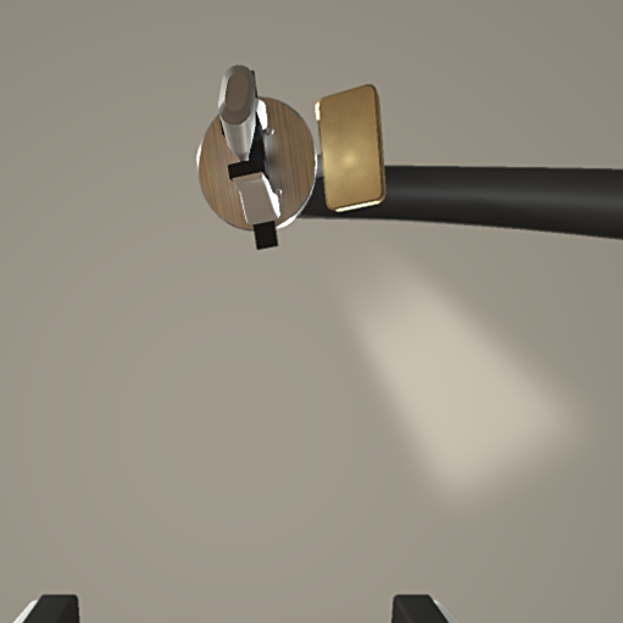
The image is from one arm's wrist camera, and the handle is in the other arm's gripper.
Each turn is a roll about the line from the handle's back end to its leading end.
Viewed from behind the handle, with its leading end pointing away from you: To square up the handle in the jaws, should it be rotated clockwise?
yes

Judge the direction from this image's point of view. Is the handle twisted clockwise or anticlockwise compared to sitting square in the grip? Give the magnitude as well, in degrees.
22 deg clockwise

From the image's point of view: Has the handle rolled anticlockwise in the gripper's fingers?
no

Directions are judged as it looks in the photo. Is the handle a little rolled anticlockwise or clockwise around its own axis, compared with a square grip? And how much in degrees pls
22 deg clockwise
